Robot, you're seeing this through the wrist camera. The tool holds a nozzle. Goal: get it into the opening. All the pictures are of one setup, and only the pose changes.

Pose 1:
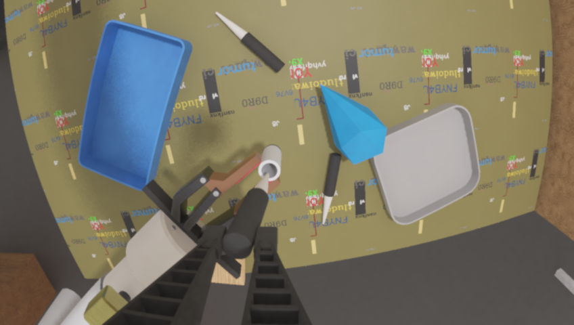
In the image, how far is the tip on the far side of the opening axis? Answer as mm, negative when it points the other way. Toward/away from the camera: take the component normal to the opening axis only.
3

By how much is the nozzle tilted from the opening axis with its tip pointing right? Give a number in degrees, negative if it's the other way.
5
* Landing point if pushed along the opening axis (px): [267, 174]
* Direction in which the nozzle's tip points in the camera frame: [0.08, -0.28, 0.96]

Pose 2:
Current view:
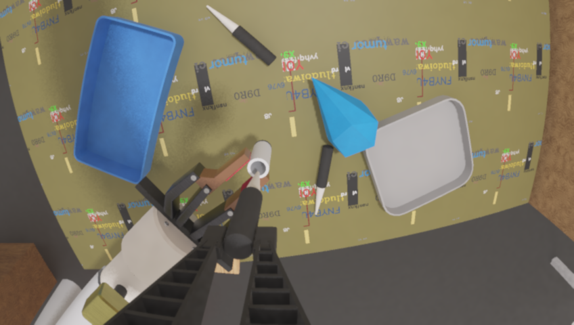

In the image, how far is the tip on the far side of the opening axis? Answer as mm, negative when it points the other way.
2

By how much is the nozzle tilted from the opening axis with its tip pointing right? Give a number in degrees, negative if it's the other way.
1
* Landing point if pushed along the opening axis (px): [258, 170]
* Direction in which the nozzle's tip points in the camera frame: [0.00, -0.30, 0.95]

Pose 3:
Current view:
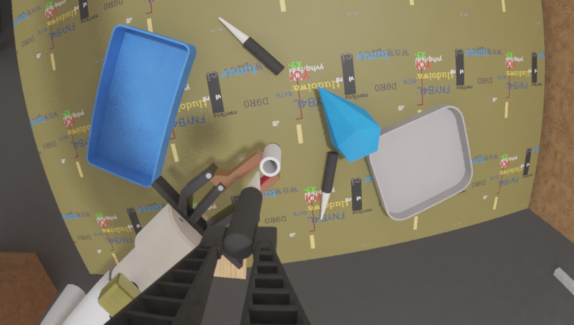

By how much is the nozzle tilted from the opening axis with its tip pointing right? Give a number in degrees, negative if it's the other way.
0
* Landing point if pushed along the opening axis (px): [260, 164]
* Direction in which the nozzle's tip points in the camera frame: [0.00, -0.30, 0.95]

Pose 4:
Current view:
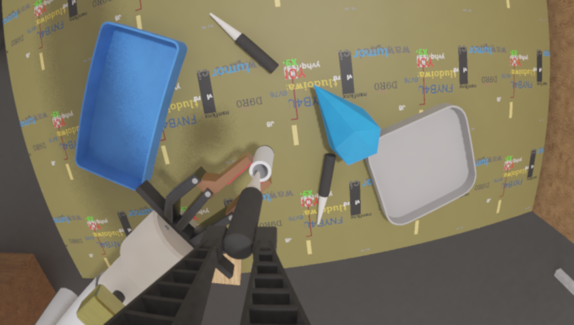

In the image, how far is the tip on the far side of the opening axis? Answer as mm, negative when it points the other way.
1

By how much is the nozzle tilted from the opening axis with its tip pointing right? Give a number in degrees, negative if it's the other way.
0
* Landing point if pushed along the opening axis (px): [258, 172]
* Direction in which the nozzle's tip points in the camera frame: [0.00, -0.30, 0.95]

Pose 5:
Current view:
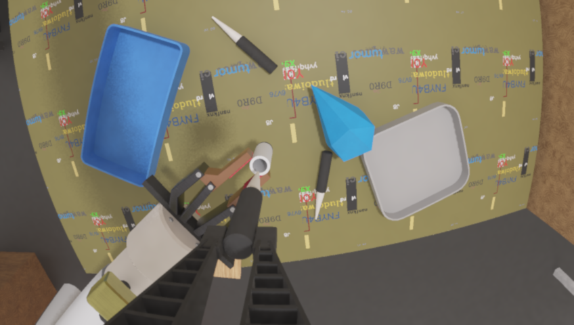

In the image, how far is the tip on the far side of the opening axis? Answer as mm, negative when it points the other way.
0

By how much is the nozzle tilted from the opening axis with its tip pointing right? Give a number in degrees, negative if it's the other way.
0
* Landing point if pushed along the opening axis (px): [259, 165]
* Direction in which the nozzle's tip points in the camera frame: [0.00, -0.30, 0.95]

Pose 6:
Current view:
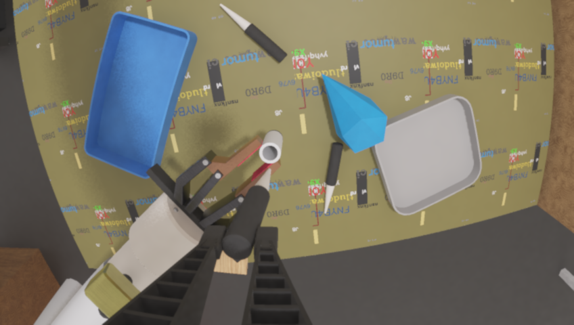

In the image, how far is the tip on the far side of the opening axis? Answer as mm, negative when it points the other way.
10

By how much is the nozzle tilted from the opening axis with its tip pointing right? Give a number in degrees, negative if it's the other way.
4
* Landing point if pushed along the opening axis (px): [270, 165]
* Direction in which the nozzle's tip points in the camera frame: [0.10, -0.32, 0.94]
